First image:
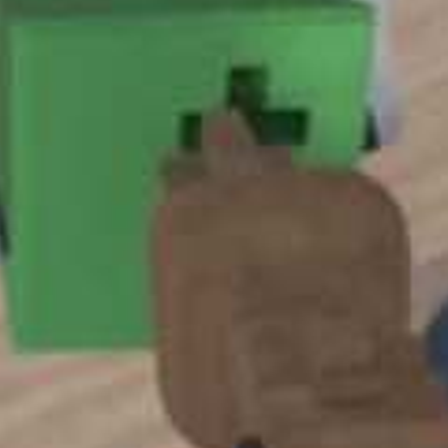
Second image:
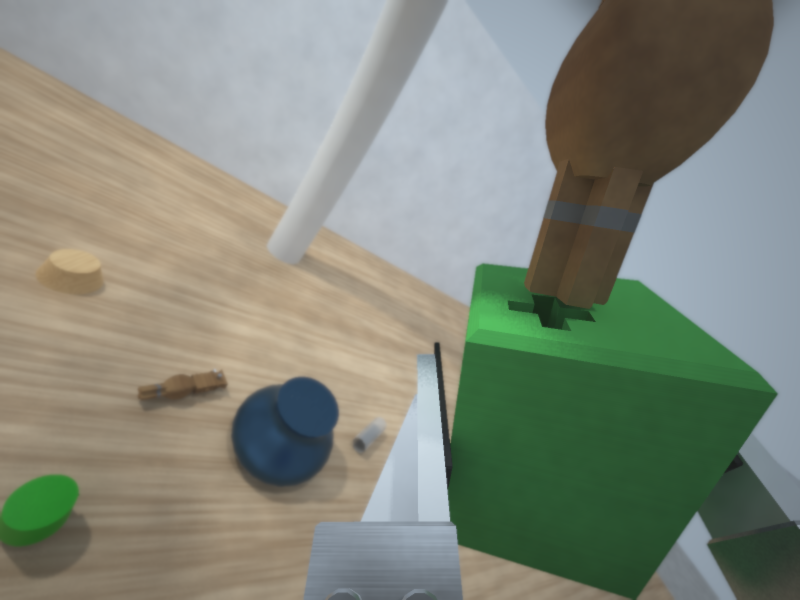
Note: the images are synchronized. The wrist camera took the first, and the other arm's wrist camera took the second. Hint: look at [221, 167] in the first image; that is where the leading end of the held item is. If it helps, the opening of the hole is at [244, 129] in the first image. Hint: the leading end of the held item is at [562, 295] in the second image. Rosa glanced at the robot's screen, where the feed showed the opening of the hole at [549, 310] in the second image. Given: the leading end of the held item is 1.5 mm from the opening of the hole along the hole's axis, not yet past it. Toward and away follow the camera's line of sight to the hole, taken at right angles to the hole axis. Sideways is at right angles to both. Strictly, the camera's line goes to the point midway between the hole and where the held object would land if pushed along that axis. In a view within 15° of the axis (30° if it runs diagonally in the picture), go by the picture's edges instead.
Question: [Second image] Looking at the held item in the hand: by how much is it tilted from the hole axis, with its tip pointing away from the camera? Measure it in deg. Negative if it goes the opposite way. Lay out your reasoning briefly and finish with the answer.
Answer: If it were straight, the held item would be seen about 71° from end-on
It's seen about 78° from end-on
Its tail end leans 78 - 71 = 7° farther from the camera, so its tip points closer to the camera
So: -7
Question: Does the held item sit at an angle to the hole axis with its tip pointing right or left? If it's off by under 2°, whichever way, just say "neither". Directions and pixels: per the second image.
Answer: Left
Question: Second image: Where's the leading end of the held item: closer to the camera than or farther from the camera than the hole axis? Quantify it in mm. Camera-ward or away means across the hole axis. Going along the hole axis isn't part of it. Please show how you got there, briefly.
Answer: The second image: tip at [562, 295], hole at [549, 310]
The first image: tip at [221, 167], hole at [244, 129]
Let g be the gap along the axis, d the offset away from the second image's camera, and s the offset to the right in the second image
s ≈ 1.2 mm
In the second image it looks 2.7 mm out along the axis: 0.93 g + 0.38 d - 0.01 s = 2.7
In the first image it looks 3.7 mm across the axis (down is positive): 0.9 d + 0.44 s = 3.7
Solving: g = 1.5 mm, d = 3.5 mm
So: 3.5 mm farther
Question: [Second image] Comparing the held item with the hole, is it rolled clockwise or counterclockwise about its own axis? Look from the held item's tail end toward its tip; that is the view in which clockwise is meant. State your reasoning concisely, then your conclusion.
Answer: Across its tip, its midline runs from [527, 289] to [598, 301]
Matched to the hole, that would run from [526, 288] to [600, 303]
So it's rolled about 7° counterclockwise
So: Counterclockwise
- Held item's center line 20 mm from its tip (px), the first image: [257, 264]
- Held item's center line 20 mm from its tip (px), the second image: [612, 151]
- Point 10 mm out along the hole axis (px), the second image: [567, 242]
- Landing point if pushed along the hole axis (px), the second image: [560, 304]
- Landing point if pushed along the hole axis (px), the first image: [218, 163]
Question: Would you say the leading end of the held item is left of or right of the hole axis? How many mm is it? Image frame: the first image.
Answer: 2.0 mm left
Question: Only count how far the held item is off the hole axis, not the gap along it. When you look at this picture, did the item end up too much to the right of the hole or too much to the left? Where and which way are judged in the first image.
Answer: left
